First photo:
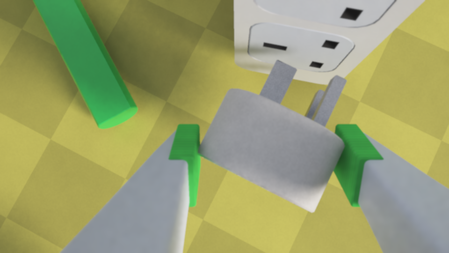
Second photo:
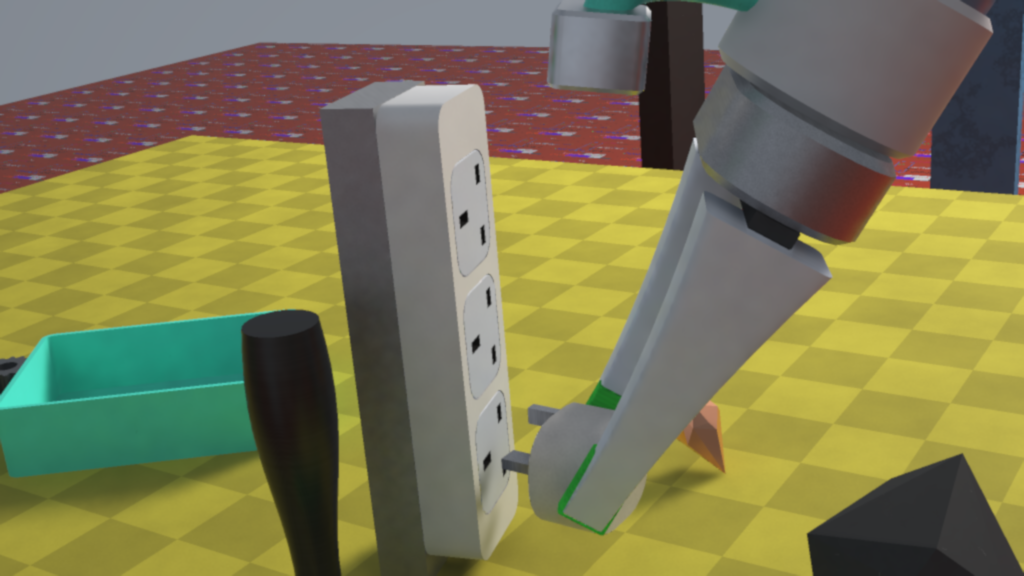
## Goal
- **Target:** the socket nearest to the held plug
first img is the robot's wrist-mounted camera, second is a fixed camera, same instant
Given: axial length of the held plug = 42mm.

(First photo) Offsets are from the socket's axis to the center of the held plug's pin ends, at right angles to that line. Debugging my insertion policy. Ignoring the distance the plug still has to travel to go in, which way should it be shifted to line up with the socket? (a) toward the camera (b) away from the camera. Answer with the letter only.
a
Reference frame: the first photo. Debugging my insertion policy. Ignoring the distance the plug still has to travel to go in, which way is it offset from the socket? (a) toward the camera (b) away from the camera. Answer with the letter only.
b
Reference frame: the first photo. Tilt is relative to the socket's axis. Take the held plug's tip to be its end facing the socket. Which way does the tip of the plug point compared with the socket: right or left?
Right
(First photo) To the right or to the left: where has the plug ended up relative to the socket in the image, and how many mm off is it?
To the right, 5 mm
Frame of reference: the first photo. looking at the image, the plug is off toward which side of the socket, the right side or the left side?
the right side
